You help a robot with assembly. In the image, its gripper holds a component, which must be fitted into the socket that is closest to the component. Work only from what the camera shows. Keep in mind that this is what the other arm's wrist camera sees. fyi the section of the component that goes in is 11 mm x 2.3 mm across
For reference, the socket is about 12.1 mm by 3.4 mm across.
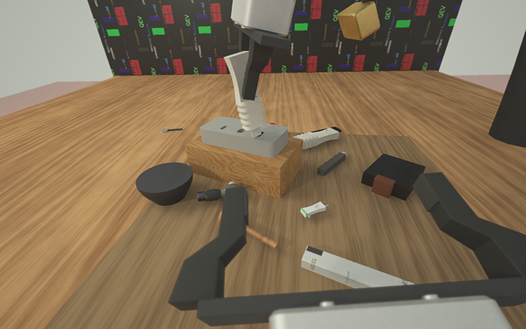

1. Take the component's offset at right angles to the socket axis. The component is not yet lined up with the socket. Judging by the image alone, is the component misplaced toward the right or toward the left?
Toward the left

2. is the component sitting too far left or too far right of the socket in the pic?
too far left

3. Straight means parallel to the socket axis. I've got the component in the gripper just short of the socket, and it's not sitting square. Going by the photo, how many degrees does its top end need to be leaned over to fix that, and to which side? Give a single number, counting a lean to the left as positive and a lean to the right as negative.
-10°
